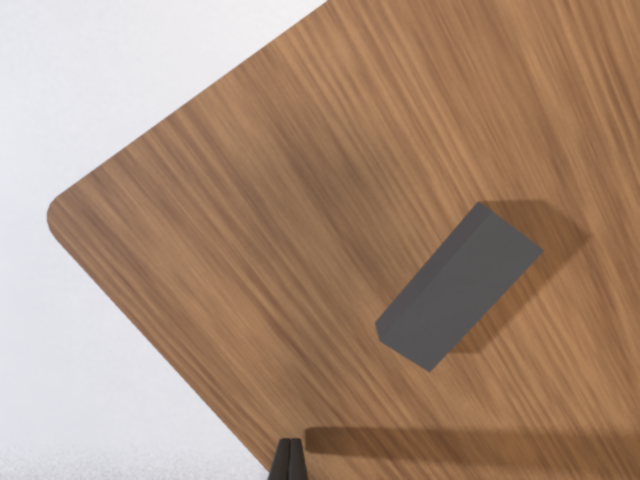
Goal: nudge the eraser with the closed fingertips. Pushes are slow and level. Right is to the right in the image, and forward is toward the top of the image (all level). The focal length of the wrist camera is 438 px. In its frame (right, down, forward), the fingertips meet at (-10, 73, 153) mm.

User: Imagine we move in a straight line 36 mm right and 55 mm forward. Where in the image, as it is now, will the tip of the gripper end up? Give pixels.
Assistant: (405, 307)

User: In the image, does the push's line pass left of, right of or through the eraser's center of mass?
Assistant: Left of it

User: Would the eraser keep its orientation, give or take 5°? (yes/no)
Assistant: no

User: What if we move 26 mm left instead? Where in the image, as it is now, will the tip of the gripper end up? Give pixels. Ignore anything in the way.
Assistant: (214, 450)
